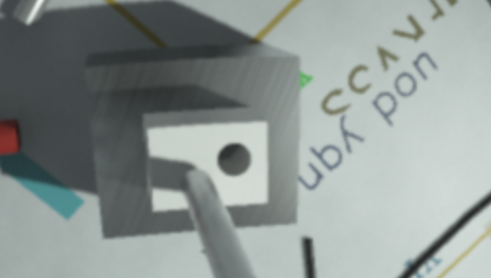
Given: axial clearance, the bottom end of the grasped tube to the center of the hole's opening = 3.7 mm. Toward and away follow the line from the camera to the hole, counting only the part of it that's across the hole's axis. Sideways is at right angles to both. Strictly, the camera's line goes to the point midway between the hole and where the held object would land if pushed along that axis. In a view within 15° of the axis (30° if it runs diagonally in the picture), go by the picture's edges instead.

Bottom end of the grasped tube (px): (196, 183)
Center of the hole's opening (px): (234, 159)
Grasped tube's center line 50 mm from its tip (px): (231, 268)
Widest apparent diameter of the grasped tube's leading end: 32 px
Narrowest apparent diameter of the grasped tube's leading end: 27 px
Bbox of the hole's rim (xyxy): [216, 142, 251, 176]
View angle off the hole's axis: 20.2 degrees
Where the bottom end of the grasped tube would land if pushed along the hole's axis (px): (194, 180)

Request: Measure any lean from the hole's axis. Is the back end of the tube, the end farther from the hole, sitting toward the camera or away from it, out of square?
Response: Away from it

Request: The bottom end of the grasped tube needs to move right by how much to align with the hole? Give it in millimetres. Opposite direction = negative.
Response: 16

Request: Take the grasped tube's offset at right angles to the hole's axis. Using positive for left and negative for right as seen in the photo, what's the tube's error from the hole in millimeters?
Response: +16 mm
